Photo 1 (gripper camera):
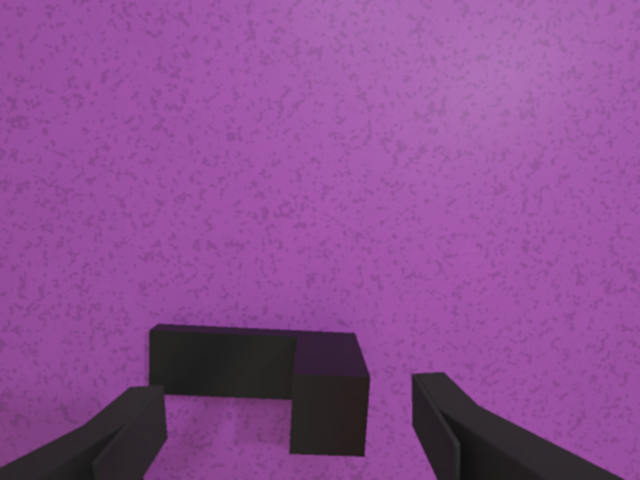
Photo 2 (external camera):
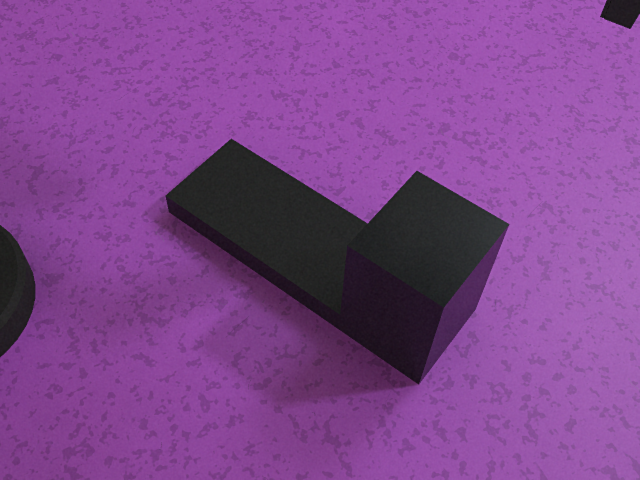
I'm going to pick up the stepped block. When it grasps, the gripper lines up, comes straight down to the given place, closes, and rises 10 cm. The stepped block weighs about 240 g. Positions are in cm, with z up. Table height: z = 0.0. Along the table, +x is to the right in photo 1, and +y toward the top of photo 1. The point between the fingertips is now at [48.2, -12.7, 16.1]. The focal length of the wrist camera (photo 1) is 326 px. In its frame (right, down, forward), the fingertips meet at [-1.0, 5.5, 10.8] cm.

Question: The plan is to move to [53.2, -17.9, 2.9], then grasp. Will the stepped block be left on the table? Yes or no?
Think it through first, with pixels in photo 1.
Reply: Open fingertips: [315, 368] and [422, 363]
Their height above the table: 2.9 cm
Way in: a finger hits the stepped block at [314, 415].
Answer: Yes
